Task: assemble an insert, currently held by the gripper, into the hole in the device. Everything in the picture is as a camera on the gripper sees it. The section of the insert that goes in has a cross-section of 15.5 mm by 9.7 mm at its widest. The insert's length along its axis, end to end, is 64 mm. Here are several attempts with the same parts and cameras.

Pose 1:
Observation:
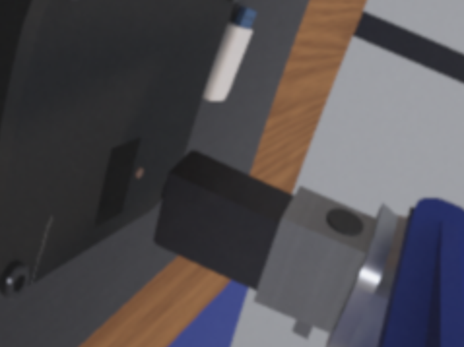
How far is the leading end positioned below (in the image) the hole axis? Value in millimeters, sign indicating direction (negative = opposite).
-2.5
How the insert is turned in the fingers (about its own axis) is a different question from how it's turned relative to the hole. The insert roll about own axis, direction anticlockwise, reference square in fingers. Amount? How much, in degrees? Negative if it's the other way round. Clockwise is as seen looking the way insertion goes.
0.0
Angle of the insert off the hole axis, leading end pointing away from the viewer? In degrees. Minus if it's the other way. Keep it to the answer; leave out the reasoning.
-5.9
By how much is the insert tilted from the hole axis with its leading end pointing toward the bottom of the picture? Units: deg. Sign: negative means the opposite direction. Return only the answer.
1.6
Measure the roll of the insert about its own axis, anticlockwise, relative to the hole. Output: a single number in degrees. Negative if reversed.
10.2
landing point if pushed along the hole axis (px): (126, 171)

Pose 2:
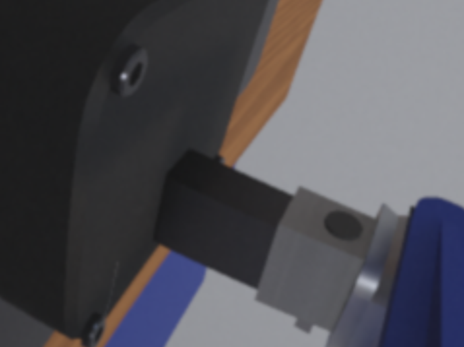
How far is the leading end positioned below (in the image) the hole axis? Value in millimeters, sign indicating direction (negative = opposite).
0.0
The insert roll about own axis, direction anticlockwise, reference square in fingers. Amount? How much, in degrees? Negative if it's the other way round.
6.3
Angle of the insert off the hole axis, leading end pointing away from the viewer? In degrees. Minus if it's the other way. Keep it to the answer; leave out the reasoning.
0.0
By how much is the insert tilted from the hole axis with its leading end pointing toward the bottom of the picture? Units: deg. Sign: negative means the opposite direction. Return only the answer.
0.0
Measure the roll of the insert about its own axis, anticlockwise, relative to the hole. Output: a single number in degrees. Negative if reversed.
3.1
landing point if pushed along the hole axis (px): (170, 195)

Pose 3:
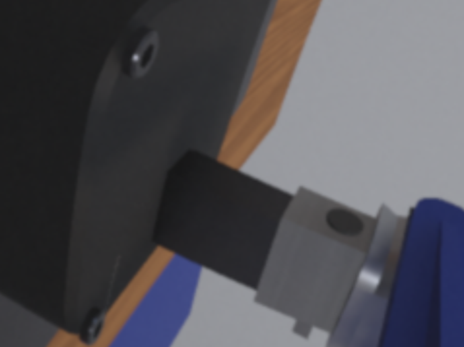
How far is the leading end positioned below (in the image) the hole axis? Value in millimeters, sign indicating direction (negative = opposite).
0.0
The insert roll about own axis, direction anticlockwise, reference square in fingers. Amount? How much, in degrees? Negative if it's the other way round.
0.0
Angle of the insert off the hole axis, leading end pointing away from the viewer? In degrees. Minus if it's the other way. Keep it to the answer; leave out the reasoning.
0.0
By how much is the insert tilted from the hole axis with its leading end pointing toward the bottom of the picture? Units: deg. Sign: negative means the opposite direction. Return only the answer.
0.0
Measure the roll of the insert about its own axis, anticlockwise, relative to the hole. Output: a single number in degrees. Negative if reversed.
0.0
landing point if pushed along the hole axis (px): (170, 195)

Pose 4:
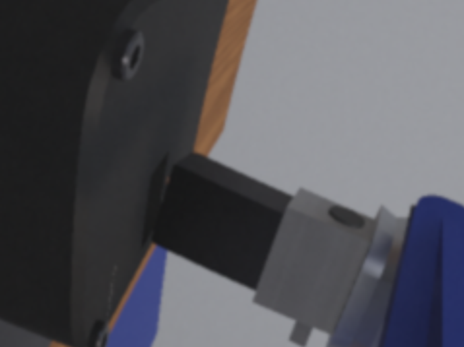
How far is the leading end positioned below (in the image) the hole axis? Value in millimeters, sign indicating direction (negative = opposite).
-1.8
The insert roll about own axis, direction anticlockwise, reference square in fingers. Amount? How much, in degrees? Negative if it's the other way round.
-12.1
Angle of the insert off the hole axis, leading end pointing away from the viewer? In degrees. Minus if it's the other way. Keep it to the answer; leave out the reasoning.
3.6
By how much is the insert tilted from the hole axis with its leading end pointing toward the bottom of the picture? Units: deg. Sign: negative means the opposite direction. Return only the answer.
-7.3
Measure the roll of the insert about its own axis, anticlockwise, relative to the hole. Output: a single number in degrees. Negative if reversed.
-10.6
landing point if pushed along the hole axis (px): (157, 190)

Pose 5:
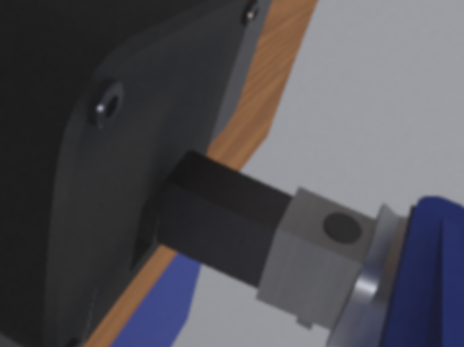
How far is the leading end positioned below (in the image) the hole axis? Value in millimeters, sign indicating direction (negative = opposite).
-6.9
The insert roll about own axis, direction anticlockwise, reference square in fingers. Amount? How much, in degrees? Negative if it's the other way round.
10.2
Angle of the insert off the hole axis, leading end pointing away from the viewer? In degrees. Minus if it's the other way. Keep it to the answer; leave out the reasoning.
0.0
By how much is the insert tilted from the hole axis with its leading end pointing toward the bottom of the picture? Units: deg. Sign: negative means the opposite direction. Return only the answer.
0.0
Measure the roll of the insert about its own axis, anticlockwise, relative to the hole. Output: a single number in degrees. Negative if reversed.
10.8
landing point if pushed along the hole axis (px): (158, 189)

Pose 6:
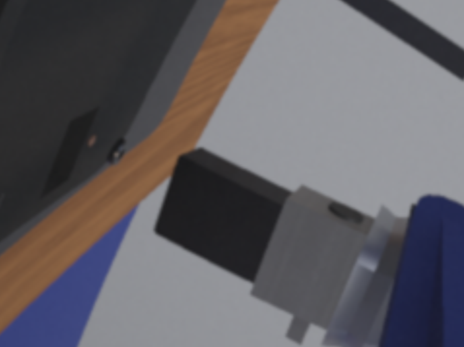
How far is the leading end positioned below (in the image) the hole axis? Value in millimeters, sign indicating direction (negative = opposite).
-5.6
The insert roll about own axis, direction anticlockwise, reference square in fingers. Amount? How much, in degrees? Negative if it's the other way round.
-15.1
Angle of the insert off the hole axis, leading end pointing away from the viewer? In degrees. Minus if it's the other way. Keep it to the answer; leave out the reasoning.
8.9
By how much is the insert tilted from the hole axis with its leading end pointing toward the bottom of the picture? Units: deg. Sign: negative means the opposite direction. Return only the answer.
5.7
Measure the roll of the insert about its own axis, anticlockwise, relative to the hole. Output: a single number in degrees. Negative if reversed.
-6.0
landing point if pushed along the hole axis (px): (100, 136)

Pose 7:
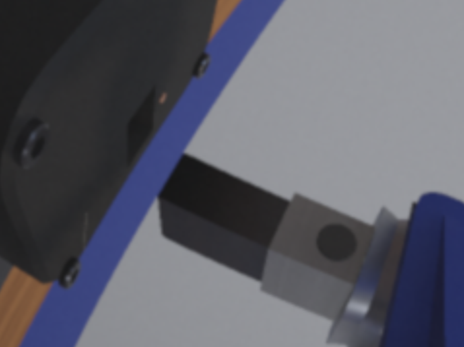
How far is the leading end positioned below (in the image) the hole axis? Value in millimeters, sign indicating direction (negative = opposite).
8.2
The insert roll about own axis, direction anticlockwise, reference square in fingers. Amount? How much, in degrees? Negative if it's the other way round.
28.7
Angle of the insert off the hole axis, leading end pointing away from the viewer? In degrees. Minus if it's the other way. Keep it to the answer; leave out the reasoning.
4.0
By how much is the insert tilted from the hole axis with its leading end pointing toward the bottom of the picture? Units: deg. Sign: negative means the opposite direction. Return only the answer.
2.4
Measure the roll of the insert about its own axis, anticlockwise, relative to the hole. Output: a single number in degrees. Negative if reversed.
-0.4
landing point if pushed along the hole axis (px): (116, 165)

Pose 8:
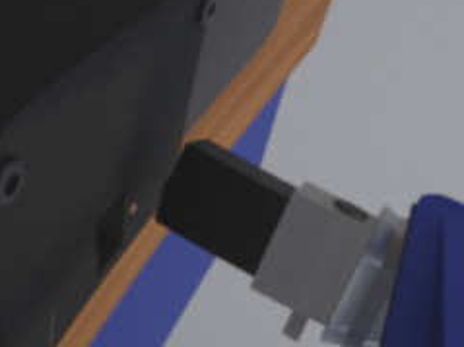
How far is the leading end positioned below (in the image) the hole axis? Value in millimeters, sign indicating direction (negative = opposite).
-14.8
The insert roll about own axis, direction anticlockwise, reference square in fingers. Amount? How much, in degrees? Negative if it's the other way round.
-18.2
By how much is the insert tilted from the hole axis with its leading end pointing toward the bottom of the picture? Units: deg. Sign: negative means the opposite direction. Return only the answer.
-3.1
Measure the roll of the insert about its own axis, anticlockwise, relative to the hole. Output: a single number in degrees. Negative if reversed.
-29.2
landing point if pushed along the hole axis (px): (141, 158)
